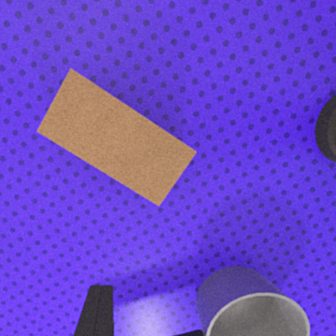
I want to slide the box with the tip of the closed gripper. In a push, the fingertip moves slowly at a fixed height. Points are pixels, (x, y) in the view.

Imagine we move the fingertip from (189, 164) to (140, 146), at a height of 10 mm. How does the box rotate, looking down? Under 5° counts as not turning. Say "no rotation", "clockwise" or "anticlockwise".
no rotation
